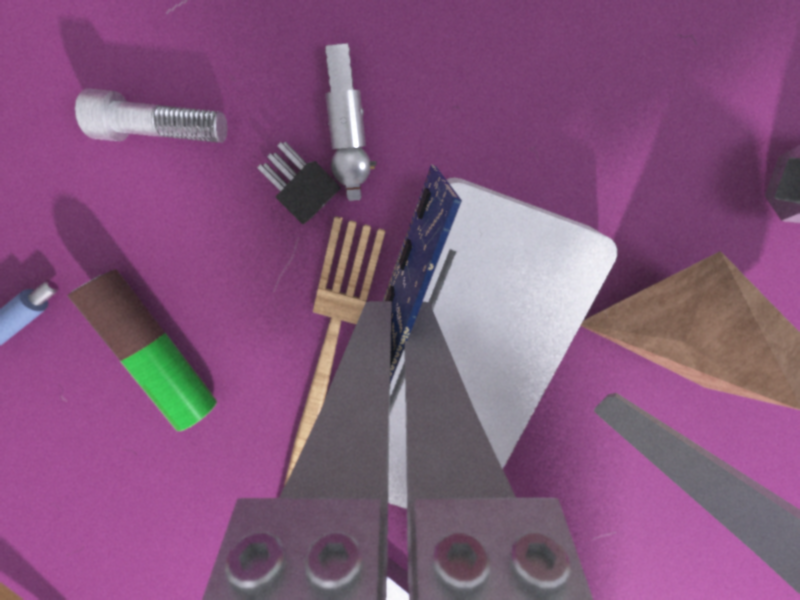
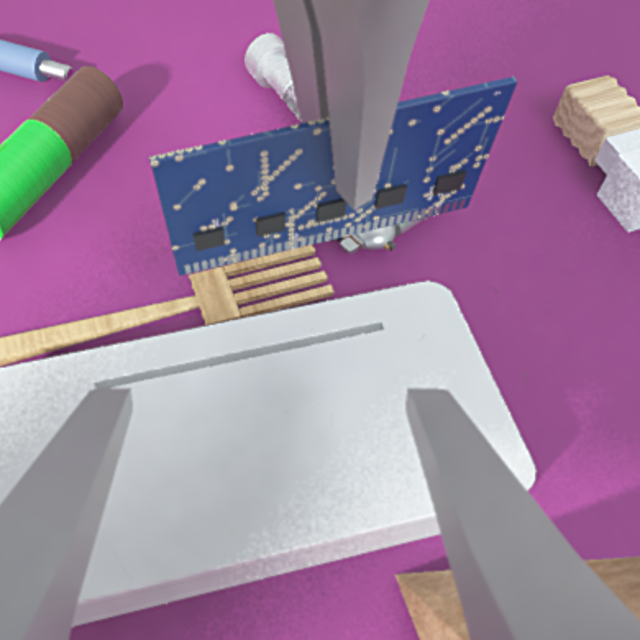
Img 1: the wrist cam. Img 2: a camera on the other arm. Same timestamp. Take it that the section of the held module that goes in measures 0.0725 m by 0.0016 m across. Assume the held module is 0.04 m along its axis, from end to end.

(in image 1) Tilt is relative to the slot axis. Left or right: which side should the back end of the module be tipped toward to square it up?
Left
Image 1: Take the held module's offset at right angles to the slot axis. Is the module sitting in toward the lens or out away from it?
in
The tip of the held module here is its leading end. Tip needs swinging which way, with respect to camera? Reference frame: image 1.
Away from the camera.
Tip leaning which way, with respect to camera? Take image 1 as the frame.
Toward the camera.
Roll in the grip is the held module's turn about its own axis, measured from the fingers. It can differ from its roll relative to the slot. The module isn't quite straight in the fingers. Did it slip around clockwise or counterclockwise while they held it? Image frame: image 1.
It slipped around clockwise, 18 degrees.
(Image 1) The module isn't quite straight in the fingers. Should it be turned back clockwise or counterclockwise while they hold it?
It should be turned back counterclockwise, 18 degrees.
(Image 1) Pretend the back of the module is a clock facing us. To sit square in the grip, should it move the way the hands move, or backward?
It should move backward, 18°.
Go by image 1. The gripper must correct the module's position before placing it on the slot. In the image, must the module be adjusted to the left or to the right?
To the right
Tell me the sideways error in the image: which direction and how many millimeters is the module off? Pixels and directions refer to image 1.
Left, 9.7 mm
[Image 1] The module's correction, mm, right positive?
9.7 mm
